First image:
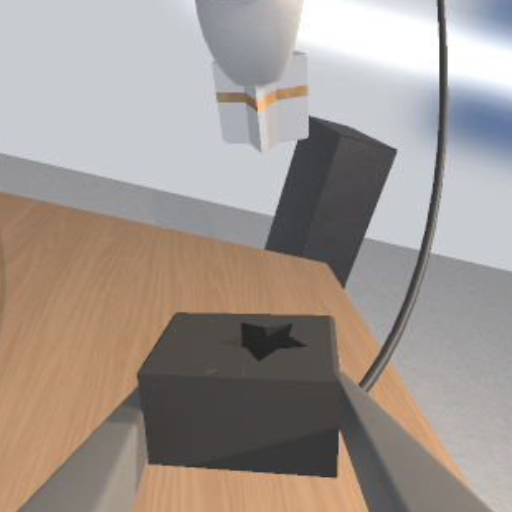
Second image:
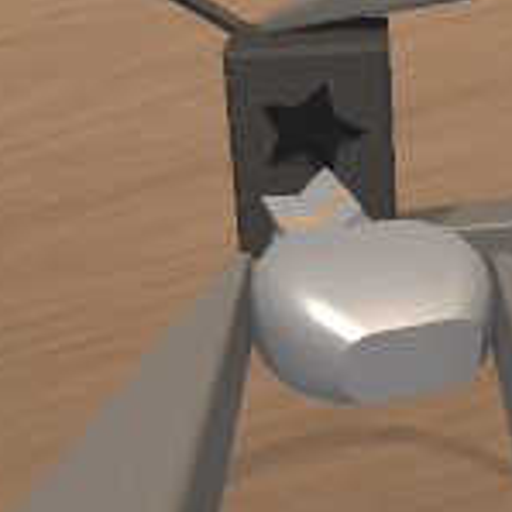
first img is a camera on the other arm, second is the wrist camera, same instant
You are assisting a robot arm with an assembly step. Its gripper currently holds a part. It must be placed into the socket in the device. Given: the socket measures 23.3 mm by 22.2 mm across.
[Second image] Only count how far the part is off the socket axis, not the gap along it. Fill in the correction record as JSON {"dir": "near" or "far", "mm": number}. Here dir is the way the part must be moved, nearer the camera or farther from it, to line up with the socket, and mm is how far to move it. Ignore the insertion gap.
{"dir": "far", "mm": 3}
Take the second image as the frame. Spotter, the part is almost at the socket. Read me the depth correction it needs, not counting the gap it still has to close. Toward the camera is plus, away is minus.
-3 mm
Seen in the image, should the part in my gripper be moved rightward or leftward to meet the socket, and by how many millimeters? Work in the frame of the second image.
Leftward, 2 mm
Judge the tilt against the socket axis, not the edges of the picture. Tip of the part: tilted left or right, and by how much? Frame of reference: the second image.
Left by 20°
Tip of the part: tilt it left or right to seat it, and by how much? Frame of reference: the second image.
Right by 20°
